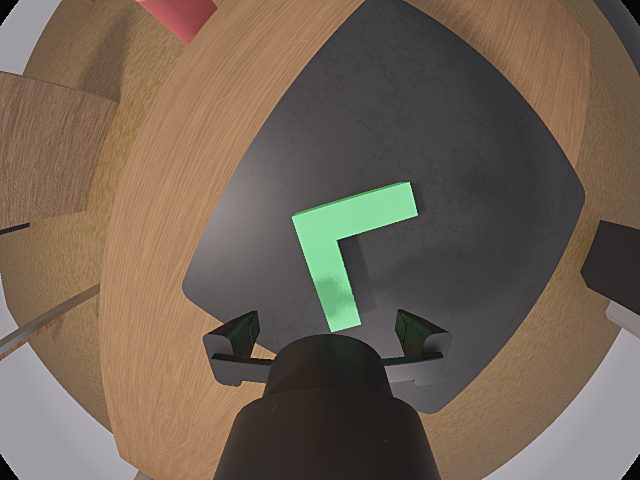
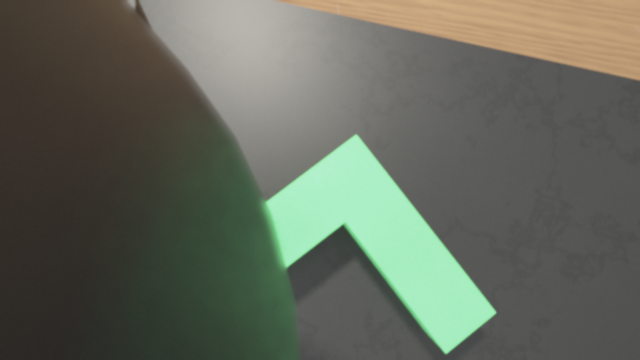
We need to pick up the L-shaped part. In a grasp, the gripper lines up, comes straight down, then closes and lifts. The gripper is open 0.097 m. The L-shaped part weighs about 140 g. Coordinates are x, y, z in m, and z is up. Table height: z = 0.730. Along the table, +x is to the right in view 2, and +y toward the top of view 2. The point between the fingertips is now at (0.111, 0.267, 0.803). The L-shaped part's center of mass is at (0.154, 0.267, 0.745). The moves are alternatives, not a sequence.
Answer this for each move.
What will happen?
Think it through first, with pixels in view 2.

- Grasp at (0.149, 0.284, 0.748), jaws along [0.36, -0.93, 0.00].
Open fingertips: (285, 113) and (358, 304)
Their height above the table: 0.018 m
Way in: clear.
The fingers overlap it by 0.013 m from their tips.
Width at the pads: 0.038 m
Once gripped, the pads press on it about 15° from head-on.
Weight: about 140 g
Center of mass: (331, 243), 0.021 m horizontally from the middle of where it's gripped
The pads can hold that.
Answer: It's held firmly, and lifts cleanly.

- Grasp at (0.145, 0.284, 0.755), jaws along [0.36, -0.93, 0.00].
Open fingertips: (277, 110) and (353, 310)
Their height above the table: 0.025 m
Way in: clear.
The fingers overlap it by 0.005 m from their tips.
Width at the pads: 0.033 m
Once gripped, the pads press on it head-on.
Weight: about 140 g
Center of mass: (331, 243), 0.021 m horizontally from the middle of where it's gripped
The pads can hold that.
Answer: It's held firmly, and lifts cleanly.

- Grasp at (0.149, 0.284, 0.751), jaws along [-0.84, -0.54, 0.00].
Open fingertips: (232, 264) and (407, 151)
Their height above the table: 0.021 m
Way in: a finger hits the L-shaped part at (236, 284).
Answer: A finger hits the L-shaped part on the way in.
